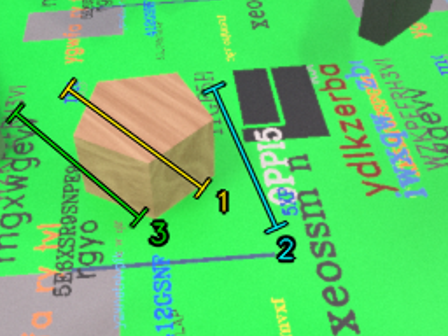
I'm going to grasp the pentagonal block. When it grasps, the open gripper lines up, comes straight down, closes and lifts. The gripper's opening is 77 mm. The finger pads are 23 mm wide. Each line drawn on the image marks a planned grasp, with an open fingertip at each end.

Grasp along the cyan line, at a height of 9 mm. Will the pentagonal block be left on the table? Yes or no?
Yes
